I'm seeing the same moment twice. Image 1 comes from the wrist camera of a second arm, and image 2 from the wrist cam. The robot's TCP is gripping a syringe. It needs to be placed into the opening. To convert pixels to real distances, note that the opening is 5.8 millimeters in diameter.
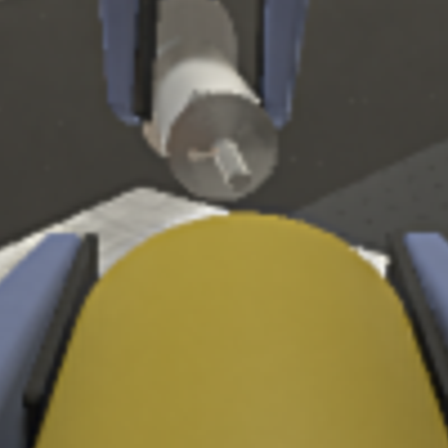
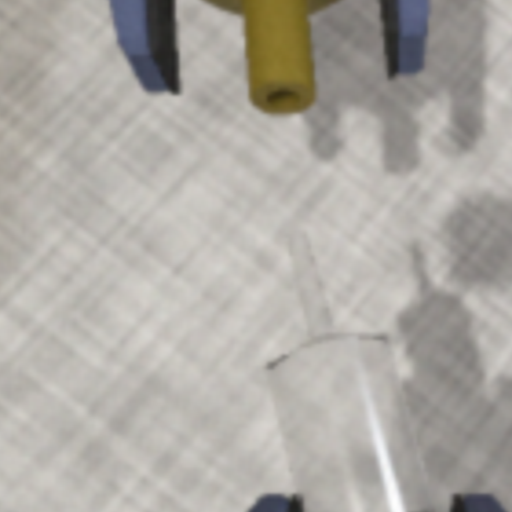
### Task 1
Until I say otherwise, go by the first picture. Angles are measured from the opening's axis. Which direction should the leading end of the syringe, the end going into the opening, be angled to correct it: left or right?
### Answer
left

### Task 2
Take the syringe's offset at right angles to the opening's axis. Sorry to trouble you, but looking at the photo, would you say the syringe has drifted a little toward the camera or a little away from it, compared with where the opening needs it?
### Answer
toward

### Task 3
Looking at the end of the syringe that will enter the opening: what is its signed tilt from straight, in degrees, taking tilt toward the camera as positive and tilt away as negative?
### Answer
3°
